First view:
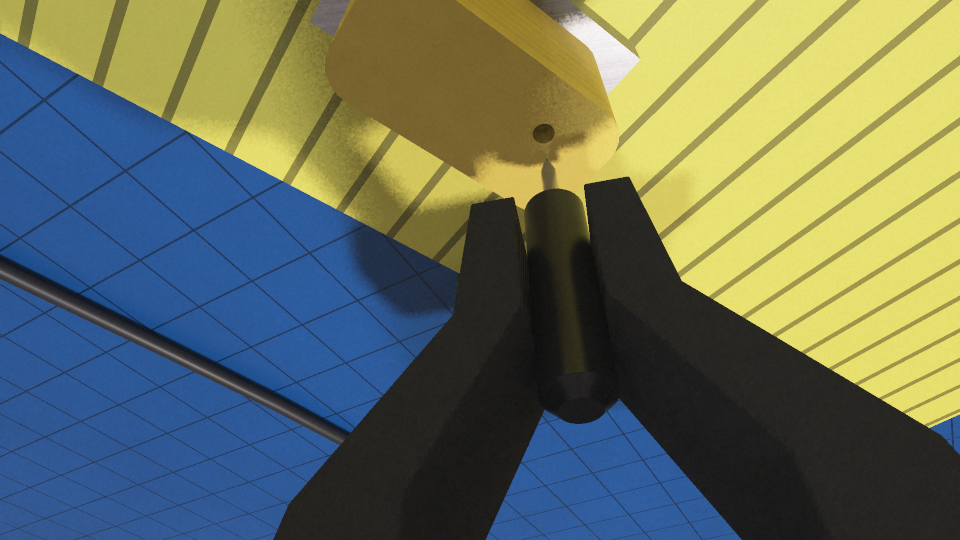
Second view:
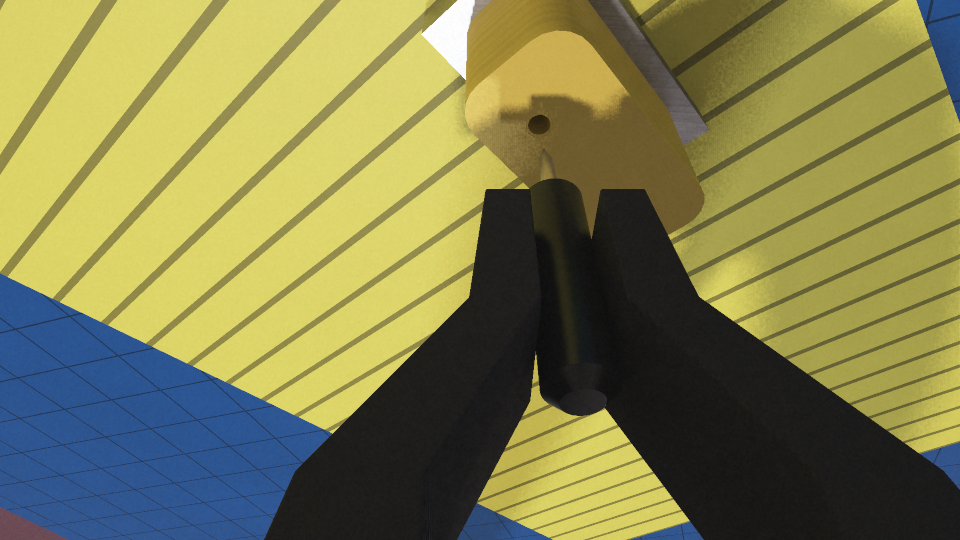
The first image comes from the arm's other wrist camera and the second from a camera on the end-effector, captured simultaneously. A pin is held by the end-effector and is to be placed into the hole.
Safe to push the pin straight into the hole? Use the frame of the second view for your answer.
Yes. It's lined up and straight, so guide it straight in.
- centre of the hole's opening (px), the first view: (543, 134)
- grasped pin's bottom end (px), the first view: (546, 159)
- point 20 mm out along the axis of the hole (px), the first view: (553, 199)
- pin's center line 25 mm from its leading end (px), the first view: (559, 256)
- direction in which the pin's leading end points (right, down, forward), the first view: [0.01, -0.70, 0.71]
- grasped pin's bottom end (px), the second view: (543, 149)
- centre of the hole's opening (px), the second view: (539, 126)
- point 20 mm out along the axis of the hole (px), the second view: (548, 194)
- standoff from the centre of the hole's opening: 7.8 mm
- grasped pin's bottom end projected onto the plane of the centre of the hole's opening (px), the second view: (540, 125)
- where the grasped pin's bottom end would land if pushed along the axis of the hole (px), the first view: (543, 136)
